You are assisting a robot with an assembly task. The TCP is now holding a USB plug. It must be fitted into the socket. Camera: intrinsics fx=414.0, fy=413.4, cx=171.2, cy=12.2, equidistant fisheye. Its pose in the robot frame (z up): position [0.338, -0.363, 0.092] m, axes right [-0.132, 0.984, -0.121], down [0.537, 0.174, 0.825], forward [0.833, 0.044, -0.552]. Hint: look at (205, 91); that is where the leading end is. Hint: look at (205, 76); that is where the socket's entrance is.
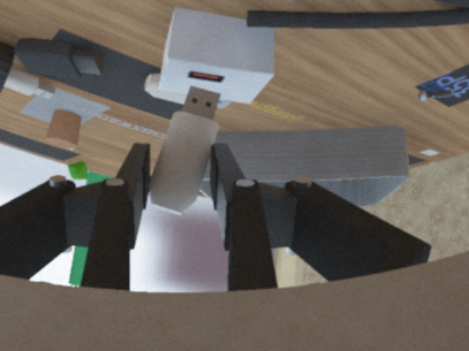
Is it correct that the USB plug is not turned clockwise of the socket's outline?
Yes
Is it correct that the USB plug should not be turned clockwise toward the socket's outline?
No
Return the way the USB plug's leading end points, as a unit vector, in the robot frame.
[0.00, 0.19, -0.98]
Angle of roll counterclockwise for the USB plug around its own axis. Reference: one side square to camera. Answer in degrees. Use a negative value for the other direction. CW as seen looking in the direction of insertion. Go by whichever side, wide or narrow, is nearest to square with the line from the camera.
4
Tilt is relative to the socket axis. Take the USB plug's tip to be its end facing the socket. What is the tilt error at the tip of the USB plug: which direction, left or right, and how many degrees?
Right, 11°
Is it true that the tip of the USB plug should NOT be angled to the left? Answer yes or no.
no
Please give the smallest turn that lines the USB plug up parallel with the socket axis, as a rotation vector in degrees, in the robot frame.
[-11, 0, 0]
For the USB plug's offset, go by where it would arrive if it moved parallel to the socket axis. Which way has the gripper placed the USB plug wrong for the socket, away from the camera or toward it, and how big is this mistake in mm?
Toward the camera, 1.7 mm.
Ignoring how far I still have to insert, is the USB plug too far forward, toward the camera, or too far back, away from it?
It's too far forward.
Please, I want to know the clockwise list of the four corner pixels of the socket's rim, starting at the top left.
(190, 71), (223, 76), (220, 82), (188, 77)
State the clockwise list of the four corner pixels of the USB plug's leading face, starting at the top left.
(190, 84), (221, 93), (220, 98), (190, 89)
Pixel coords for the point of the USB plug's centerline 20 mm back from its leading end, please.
(189, 139)
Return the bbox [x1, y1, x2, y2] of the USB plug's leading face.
[190, 84, 221, 98]
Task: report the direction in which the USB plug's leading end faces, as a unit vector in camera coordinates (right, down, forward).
[0.31, -0.77, 0.55]
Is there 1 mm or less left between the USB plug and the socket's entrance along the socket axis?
No
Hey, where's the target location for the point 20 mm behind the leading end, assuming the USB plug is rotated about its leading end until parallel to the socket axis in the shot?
(200, 142)
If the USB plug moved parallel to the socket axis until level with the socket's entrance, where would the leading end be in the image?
(206, 75)
